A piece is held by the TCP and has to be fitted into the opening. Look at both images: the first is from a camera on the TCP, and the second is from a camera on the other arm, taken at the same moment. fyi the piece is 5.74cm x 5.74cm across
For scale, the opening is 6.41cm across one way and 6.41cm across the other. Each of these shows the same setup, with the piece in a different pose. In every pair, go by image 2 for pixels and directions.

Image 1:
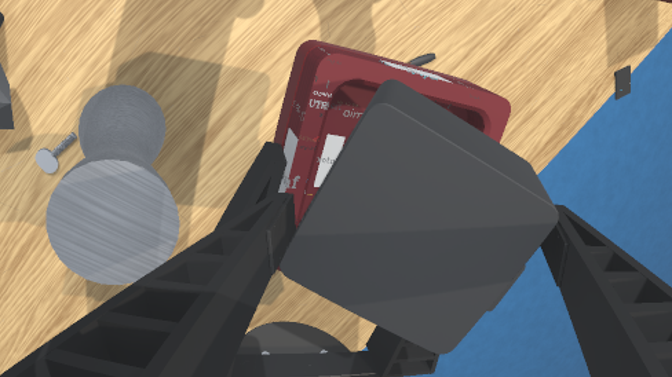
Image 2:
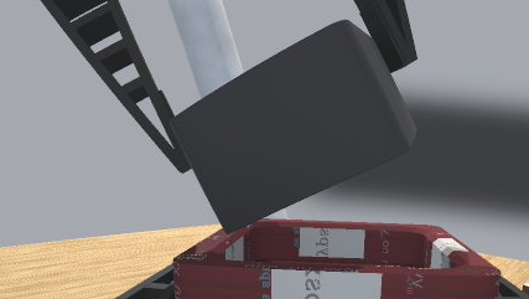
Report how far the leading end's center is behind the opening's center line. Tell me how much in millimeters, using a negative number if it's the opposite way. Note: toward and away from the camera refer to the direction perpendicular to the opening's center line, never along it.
4.4

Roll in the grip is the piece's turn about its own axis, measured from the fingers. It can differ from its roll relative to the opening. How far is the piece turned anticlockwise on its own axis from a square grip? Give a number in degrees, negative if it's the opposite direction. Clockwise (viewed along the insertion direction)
-30

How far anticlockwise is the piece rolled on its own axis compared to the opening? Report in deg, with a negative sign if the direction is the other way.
-13
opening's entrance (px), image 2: [338, 239]
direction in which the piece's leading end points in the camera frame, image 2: [0.44, 0.88, 0.20]
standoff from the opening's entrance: 19.6 mm

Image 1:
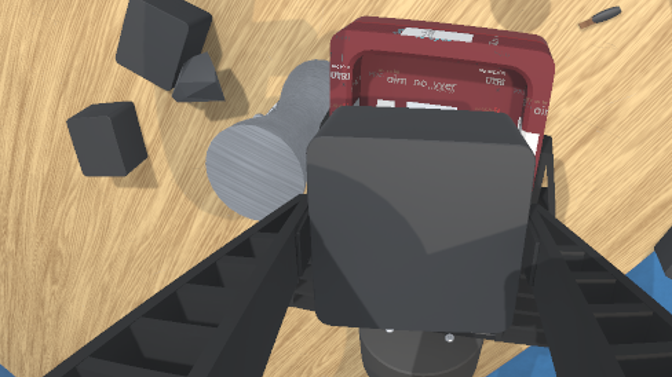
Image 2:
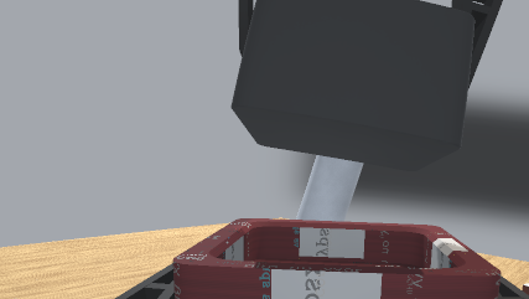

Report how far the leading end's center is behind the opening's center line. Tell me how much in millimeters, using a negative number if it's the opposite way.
-4.8

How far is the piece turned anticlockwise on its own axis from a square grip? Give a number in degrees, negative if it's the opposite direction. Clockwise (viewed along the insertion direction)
0

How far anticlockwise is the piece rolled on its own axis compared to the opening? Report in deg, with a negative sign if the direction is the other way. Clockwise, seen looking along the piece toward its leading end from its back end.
2
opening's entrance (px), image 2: [338, 239]
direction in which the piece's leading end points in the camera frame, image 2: [-0.17, 0.99, 0.00]
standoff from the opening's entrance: 29.1 mm

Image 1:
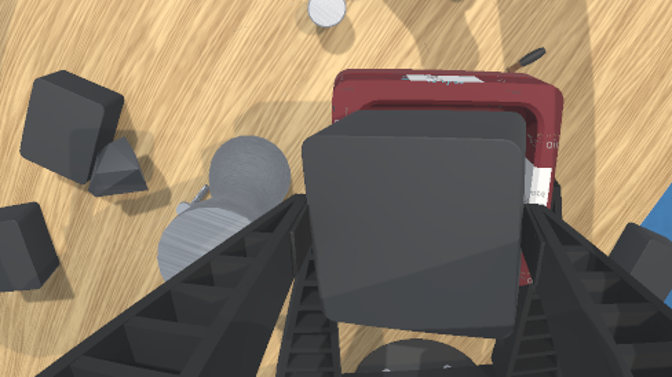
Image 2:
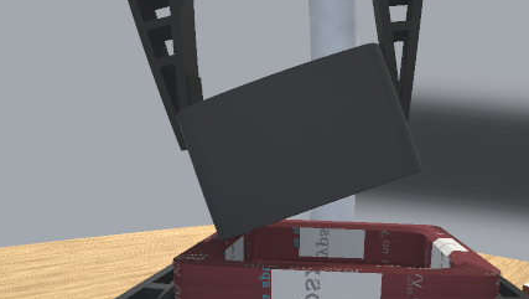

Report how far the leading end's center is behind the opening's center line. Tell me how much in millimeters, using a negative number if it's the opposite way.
4.3

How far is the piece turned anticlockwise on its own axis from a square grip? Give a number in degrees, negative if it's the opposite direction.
4

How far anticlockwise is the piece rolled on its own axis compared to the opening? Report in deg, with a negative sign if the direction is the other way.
4
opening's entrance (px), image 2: [338, 239]
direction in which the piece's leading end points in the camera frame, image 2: [0.33, 0.93, 0.14]
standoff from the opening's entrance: 11.7 mm

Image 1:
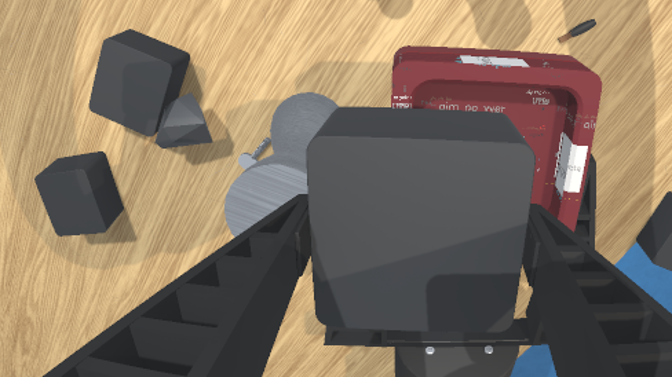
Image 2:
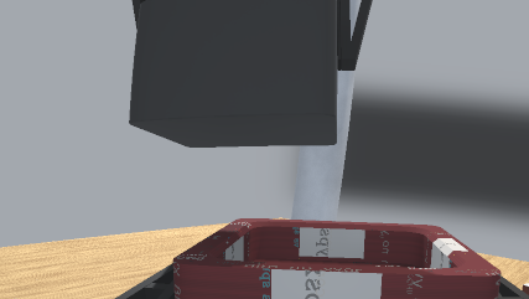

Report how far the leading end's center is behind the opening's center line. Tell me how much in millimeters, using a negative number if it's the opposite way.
6.6

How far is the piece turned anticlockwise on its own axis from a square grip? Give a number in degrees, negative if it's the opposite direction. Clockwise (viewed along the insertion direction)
0

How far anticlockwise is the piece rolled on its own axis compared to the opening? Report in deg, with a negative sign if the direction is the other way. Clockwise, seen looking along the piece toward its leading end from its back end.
0
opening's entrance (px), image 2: [338, 239]
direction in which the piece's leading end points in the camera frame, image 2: [0.00, 1.00, 0.05]
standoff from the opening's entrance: 31.9 mm

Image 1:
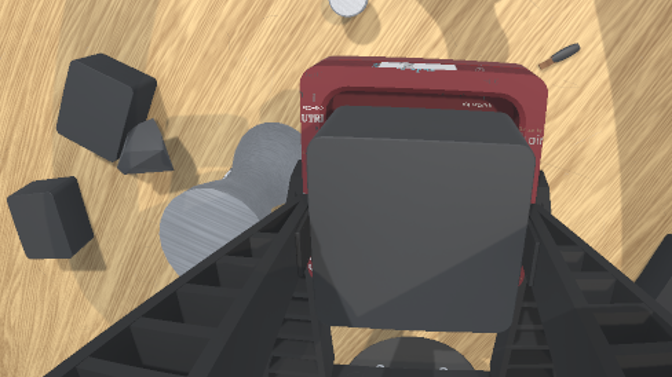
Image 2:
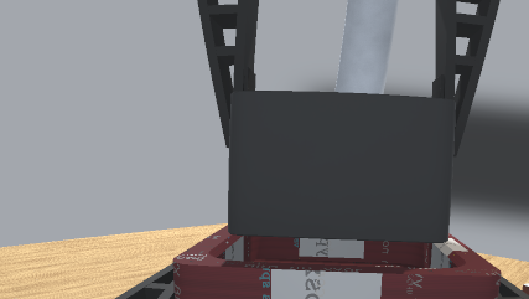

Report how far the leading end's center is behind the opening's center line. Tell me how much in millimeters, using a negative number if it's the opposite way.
0.0

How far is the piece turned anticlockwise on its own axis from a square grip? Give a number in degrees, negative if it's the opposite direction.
0

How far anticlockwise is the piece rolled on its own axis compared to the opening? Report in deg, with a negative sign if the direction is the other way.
0
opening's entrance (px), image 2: [338, 239]
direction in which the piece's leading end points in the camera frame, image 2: [-0.04, 0.99, 0.16]
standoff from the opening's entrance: 5.1 mm
